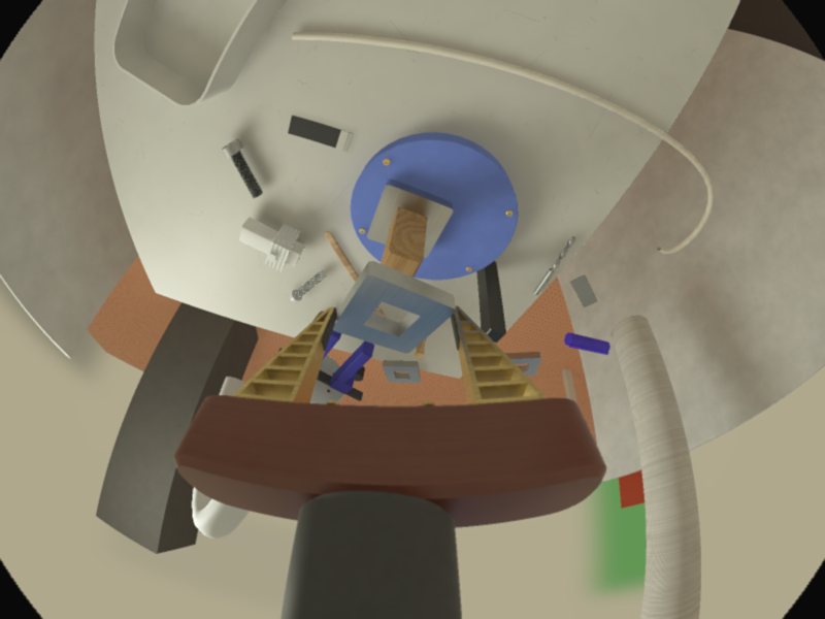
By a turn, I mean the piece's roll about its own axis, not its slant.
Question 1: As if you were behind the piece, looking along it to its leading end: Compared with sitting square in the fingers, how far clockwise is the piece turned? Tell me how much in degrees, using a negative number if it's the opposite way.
+31

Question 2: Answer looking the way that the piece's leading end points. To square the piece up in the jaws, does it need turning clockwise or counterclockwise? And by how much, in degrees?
31 deg counterclockwise

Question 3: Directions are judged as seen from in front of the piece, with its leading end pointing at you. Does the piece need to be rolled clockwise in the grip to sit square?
Yes

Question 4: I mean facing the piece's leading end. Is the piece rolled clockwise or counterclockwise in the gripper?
Counterclockwise
